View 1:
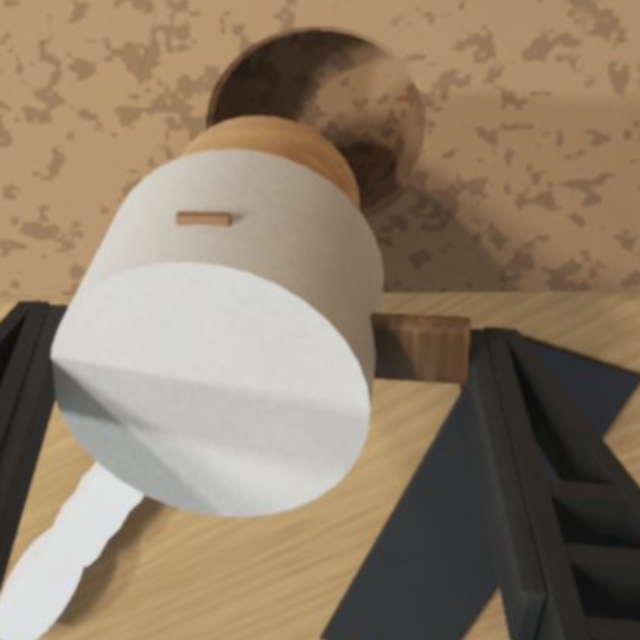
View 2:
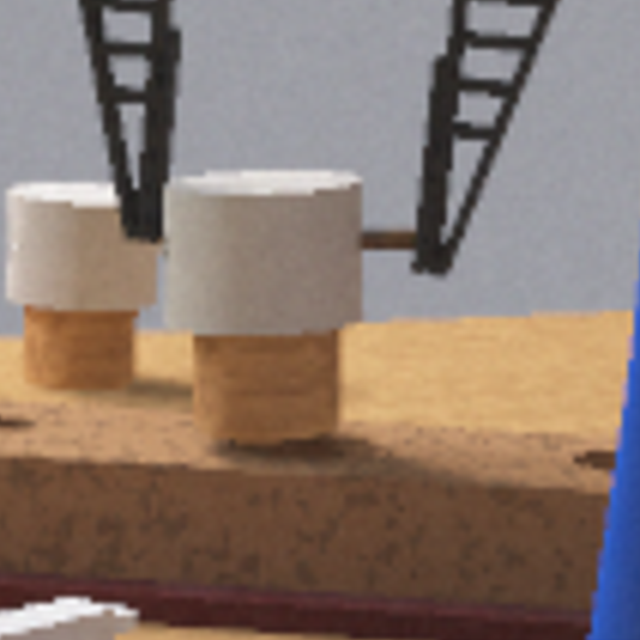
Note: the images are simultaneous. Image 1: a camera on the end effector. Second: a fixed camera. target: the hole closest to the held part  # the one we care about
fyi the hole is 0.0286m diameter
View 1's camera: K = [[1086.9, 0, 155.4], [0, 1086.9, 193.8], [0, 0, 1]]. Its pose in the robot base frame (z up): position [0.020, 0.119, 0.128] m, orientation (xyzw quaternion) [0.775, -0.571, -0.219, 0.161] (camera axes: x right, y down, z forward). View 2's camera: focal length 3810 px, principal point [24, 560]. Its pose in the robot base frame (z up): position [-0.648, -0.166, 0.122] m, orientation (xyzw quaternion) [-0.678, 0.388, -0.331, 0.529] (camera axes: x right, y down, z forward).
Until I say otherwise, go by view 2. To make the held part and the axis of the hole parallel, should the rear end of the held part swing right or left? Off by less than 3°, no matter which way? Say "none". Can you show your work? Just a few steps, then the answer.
Tip at [268, 428]
30 mm back along its center line: [263, 255]
If it were straight, that would be at [277, 255]
The difference has a component of 14.0 px left
At about 5.82 px/mm, that's 14.0 / 5.82 = 2.4 mm
Its rear end leans asin(2.4 / 30) = 5° that way, so its tip points right
Answer: Right

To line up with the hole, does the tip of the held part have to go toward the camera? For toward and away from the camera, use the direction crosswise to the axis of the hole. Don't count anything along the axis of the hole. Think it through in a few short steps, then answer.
View 2: tip at [268, 428], hole at [311, 442]
View 1: tip at [265, 196], hole at [317, 132]
Let g be the gap along the axis, d the offset away from view 2's camera, and s the offset to the right in view 2
s ≈ -7.6 mm
In view 2 it looks 2.1 mm out along the axis: 0.98 g + 0.19 d = 2.1
In view 1 it looks 9.1 mm out along the axis: 0.45 g - 0.88 d - 0.13 s = 9.1
Solving: g = 3.6 mm, d = -7.4 mm
Answer: No

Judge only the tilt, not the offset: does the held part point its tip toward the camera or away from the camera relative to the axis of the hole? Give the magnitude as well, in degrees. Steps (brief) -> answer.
If it were straight, the held part would be seen about 79° from end-on
It's seen about 80° from end-on
Its rear end leans 80 - 79 = 1° away from the camera, so its tip points toward the camera
Answer: Toward, 1°
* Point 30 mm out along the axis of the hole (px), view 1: [310, 253]
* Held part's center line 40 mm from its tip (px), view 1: [209, 383]
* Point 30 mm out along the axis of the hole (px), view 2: [320, 272]
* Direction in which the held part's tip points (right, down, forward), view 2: [0.04, 0.98, 0.21]
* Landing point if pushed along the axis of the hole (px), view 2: [267, 448]
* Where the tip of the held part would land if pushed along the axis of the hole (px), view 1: [267, 183]

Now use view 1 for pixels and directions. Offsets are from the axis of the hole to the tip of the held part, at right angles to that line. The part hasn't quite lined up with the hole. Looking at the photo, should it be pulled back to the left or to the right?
It should be pulled back to the right.

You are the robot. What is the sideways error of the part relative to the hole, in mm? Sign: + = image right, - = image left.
-6.1 mm
